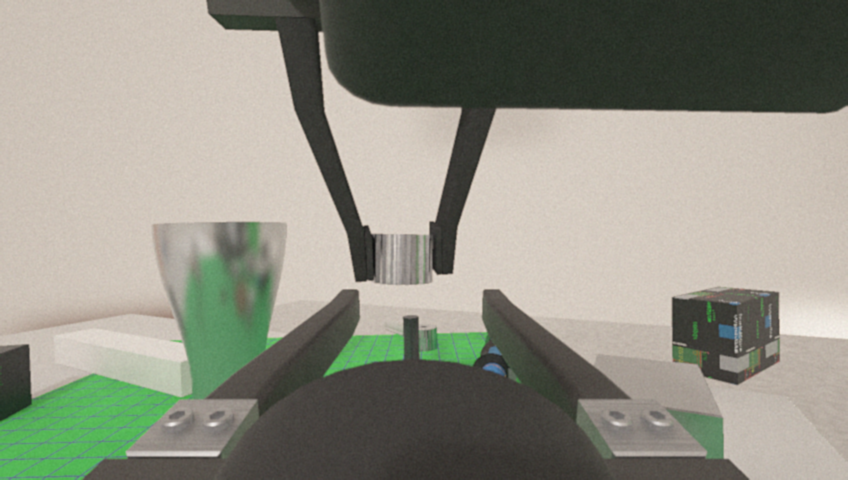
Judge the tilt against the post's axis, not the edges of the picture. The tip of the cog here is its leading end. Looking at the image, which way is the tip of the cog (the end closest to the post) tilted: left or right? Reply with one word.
left

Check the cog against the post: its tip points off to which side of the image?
Left

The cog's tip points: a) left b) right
a

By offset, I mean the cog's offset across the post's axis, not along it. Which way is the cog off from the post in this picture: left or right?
left

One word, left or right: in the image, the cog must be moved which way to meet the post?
right

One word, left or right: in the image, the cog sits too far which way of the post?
left
